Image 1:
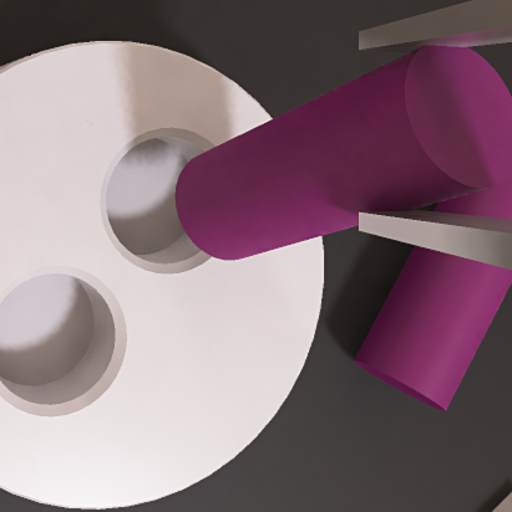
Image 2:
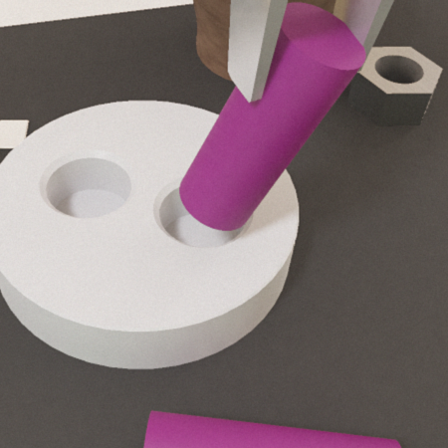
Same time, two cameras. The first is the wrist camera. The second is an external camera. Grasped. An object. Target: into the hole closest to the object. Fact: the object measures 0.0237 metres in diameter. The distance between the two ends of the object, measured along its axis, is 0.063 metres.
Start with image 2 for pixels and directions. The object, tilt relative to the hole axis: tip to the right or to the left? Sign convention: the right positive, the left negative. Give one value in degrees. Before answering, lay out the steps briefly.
Tip at [215, 199]
50 mm back along its center line: [294, 77]
If it were straight, that would be at [227, 60]
The difference has a component of 68.6 px to the right
At about 3.99 px/mm, that's 68.6 / 3.99 = 17.2 mm
Its tail end leans asin(17.2 / 50) = 20° that way, so its tip points to the left
Answer: -20

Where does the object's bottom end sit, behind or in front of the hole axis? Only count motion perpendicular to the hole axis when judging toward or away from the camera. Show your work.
Image 2: tip at [215, 199], hole at [203, 209]
Image 1: tip at [222, 205], hole at [170, 200]
Let g be the gap along the axis, d the offset away from image 2's camera, and s the offset to the right in image 2
s ≈ 3.4 mm
In image 2 it looks 3.2 mm out along the axis: 0.68 g + 0.73 d - 0.01 s = 3.2
In image 1 it looks 11.1 mm out along the axis: 0.38 g - 0.87 d + 0.3 s = 11.1
Solving: g = 11.7 mm, d = -6.5 mm
Answer: in front

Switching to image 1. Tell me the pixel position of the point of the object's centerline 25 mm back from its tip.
[299, 175]

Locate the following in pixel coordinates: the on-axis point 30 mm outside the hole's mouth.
[230, 212]

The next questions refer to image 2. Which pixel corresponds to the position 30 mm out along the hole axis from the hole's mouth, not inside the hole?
[208, 139]

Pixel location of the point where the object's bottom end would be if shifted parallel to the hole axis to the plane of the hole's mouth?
[212, 224]

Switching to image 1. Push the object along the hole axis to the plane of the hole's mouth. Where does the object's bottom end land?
[200, 201]
